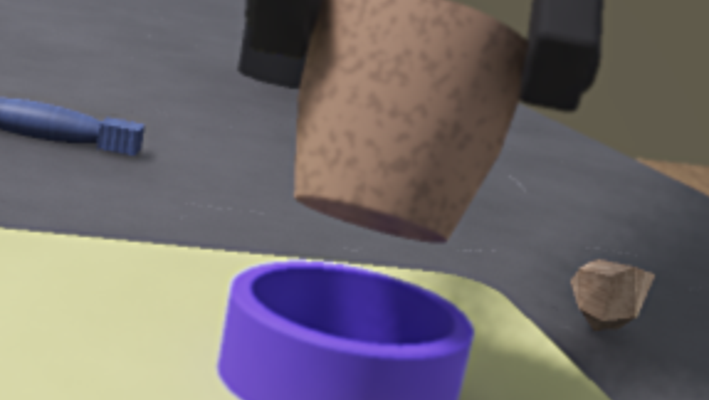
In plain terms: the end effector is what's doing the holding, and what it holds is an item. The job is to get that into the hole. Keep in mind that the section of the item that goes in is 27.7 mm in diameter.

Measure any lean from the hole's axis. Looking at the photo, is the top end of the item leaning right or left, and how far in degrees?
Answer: Right, 4.6°
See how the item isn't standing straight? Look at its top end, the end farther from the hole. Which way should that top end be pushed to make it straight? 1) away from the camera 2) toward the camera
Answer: 2
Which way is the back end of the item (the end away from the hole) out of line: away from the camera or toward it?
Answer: Away from the camera
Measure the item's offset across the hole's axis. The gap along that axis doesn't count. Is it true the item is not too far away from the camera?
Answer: Yes
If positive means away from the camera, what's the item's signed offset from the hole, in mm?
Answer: -2.3 mm
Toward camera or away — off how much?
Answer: 2.3 mm toward the camera.
